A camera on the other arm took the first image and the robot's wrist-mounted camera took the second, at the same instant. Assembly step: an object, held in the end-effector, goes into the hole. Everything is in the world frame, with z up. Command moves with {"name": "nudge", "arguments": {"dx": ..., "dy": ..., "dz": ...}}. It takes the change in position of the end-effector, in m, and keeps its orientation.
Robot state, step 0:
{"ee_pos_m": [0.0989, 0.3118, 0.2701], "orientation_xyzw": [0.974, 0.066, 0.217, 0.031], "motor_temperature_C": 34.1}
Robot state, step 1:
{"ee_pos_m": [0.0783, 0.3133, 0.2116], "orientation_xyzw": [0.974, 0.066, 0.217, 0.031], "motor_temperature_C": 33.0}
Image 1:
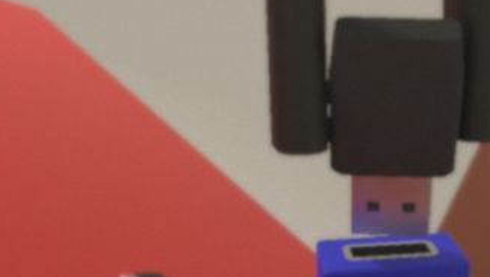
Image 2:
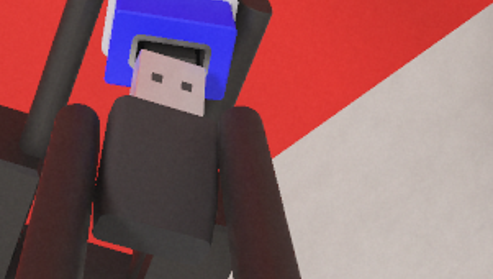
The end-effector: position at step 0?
[0.0989, 0.3118, 0.2701]
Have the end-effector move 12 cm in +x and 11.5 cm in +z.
{"name": "nudge", "arguments": {"dx": 0.1200, "dy": 0.0000, "dz": 0.1150}}
